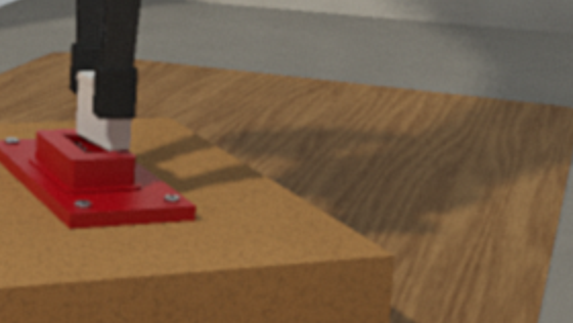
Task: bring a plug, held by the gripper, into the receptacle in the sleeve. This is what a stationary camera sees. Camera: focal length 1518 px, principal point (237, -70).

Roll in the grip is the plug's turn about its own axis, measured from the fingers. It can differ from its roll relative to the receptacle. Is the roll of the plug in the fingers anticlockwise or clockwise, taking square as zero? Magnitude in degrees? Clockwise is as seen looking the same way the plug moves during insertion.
anticlockwise, 13 degrees
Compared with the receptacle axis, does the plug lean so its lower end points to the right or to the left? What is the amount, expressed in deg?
0 degrees
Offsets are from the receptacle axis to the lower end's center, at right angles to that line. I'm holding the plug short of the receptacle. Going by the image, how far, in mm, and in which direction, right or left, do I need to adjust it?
5.3 mm, left
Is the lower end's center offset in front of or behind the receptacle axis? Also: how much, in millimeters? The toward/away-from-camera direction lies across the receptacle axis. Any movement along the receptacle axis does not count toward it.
Hard to tell from this view: probably between 5.0 mm in front and 6.0 mm behind. A closer look or another angle would help.
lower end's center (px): (102, 141)
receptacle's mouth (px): (85, 143)
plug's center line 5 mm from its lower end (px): (103, 125)
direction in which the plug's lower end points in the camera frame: [-0.06, 0.99, 0.10]
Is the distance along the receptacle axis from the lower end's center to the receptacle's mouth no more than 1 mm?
yes
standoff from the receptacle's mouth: 0.1 mm
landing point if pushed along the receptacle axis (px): (102, 141)
